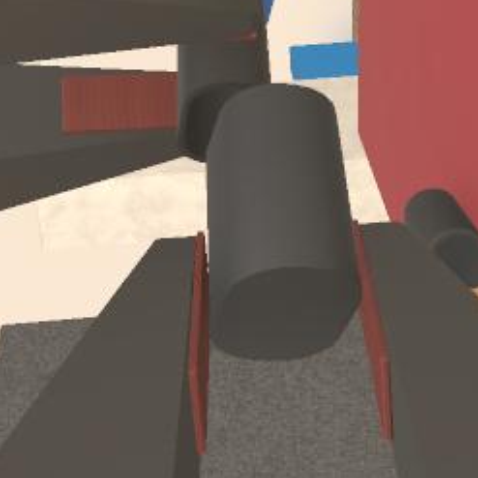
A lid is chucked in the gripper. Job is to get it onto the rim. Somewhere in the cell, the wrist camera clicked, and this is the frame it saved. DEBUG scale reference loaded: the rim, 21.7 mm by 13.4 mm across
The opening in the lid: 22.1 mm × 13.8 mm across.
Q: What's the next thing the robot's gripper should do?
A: Tilt the lid's tail end 2 deg away from the camera, pivoting on its leading end. Twist it 4 deg counterclockwise, as seen from its tail end. Move the lid 7 mm left and 1 mm towards the camera. Then push it straight on.

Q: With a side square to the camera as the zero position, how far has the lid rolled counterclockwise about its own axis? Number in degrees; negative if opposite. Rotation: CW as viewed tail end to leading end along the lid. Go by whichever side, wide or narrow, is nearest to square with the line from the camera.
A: -16

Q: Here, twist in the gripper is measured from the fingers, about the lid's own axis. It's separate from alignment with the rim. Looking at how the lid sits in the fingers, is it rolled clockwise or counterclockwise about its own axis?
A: clockwise
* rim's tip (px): x=224, y=125
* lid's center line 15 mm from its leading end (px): x=276, y=224
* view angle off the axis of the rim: 56 deg
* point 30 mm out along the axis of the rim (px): x=232, y=318
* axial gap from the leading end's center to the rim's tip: 2 mm
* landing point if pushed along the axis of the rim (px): x=268, y=127
